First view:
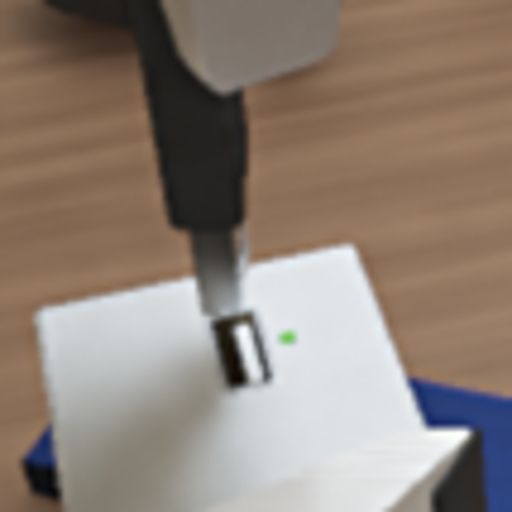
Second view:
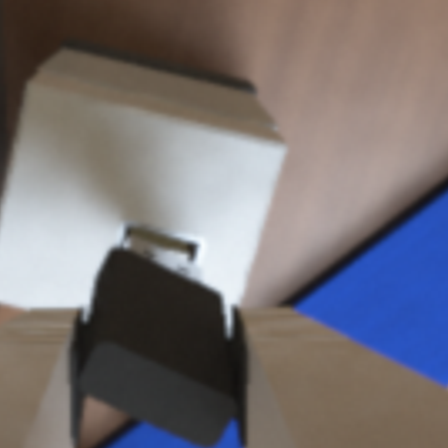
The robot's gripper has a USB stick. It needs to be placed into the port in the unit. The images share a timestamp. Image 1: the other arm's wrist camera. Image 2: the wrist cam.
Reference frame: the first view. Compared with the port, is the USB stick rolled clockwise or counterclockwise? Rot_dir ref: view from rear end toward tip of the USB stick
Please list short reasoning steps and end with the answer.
Across its tip, its midline runs from (203, 281) to (247, 278)
Matched to the port, that would run from (203, 283) to (247, 276)
So it's rolled about 12° clockwise
Final answer: clockwise

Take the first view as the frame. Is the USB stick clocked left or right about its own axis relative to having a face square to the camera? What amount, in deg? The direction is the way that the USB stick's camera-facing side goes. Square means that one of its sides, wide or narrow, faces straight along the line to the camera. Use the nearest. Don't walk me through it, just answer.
7° left

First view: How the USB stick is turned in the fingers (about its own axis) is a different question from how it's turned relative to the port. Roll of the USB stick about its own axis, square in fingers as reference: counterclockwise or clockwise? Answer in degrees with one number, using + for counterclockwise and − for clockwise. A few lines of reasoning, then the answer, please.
Across its tip, its midline runs from (203, 281) to (247, 278)
Square in the fingers, that would run from (205, 286) to (245, 273)
So it's rolled about 26° clockwise
Final answer: -26
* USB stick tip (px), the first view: (225, 279)
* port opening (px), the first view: (240, 349)
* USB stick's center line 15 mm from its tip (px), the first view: (206, 156)
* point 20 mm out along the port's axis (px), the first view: (207, 197)
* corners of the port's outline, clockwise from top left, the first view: (208, 319), (252, 310), (273, 380), (228, 391)
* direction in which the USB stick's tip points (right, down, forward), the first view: [-0.05, 0.73, 0.68]
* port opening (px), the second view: (159, 247)
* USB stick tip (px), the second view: (159, 263)
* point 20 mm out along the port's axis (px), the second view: (159, 281)
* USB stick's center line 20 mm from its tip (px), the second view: (158, 308)
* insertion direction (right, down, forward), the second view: [0.11, -0.29, 0.95]
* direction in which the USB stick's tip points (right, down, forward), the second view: [0.11, -0.34, 0.93]
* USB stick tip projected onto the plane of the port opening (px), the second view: (159, 247)
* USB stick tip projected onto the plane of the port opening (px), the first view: (240, 349)

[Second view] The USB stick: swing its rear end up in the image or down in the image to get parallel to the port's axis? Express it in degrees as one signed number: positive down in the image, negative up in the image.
-3

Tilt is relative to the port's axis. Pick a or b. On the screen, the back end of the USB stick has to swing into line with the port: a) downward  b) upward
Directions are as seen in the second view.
b
